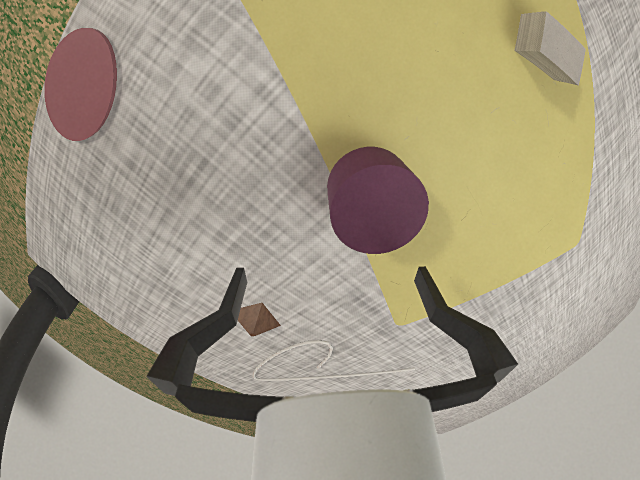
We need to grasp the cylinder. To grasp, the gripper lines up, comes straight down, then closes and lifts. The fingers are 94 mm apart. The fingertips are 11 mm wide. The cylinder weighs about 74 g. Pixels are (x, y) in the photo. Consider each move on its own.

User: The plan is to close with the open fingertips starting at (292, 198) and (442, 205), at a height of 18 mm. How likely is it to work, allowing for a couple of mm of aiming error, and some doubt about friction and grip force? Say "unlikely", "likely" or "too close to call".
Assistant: likely

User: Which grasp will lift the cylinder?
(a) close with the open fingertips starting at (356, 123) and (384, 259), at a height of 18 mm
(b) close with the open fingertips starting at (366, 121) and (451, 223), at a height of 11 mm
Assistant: (a)

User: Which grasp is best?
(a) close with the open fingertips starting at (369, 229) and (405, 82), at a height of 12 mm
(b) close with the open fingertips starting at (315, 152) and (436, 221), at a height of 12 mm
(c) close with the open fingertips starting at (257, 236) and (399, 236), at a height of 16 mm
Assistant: (b)

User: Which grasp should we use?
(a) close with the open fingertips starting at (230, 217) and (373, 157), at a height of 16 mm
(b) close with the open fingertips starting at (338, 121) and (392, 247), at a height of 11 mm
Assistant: (b)

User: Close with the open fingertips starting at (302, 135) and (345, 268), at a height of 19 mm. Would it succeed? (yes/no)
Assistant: no

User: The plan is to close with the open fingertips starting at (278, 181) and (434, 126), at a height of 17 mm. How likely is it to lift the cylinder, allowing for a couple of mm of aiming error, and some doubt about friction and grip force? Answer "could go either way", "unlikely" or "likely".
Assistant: unlikely

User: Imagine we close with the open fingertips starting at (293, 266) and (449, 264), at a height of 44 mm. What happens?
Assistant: The fingers miss it, and close on air.

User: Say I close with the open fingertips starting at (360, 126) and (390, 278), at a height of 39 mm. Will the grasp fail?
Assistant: Yes
